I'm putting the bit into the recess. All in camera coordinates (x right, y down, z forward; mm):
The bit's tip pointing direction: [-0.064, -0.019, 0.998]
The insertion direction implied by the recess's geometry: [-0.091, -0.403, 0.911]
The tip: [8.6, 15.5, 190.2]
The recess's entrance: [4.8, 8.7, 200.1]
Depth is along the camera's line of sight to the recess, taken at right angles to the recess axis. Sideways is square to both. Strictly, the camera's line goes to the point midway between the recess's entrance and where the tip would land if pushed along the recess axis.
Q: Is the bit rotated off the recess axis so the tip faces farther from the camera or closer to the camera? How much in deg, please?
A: farther, 22.4°

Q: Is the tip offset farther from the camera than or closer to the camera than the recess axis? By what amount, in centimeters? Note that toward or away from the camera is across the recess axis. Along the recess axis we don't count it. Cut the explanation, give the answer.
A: farther, 0.27 cm

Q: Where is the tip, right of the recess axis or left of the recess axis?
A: right
